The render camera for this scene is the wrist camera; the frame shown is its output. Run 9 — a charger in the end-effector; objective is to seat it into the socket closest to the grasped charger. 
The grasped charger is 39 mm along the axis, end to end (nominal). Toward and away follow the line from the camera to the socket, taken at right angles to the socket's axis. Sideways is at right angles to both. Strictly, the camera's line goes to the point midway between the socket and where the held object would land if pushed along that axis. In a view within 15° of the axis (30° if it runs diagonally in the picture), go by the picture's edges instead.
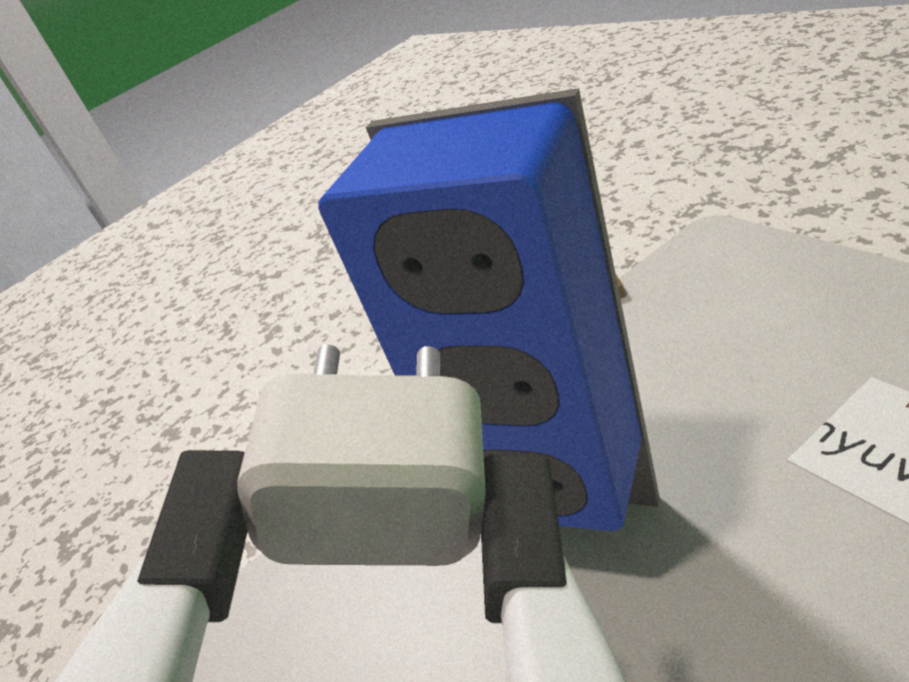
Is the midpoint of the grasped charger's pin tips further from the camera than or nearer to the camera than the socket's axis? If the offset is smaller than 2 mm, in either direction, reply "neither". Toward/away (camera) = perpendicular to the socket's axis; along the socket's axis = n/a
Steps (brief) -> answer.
Tip at (379, 352), socket at (446, 265)
Gap along the axis ≈ 44.3 mm
Pushed straight in, it lands at (454, 226)
Its miss has a component of 37.8 px nearer to the camera
Scale that way ≈ 3.19 px/mm
Offset = 37.8 / 3.19 = 11.8 mm
Answer: Nearer
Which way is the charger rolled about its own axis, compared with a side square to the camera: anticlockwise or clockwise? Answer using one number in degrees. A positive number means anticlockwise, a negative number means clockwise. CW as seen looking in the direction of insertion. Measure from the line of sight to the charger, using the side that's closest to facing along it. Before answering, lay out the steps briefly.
Across its tip, its midline runs from (318, 350) to (439, 353)
Square to the camera, that would run from (318, 346) to (439, 357)
So it's rolled about 5° anticlockwise
Answer: 5
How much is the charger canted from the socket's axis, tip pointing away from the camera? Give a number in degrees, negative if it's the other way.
11
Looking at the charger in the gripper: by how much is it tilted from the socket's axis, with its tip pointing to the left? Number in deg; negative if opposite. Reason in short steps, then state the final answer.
Tip at (379, 352)
30 mm back along its center line: (367, 478)
If it were straight, that would be at (305, 474)
The difference has a component of 54.8 px to the right
At about 6.17 px/mm, that's 54.8 / 6.17 = 8.9 mm
Its tail end leans asin(8.9 / 30) = 17° that way, so its tip points to the left
Answer: 17
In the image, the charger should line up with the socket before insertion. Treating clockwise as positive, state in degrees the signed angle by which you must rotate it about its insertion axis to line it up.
-20°
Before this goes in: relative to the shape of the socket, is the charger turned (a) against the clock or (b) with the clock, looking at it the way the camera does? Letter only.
b
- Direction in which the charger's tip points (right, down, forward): [-0.02, -0.66, 0.75]
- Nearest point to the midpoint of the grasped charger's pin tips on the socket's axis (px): (373, 391)
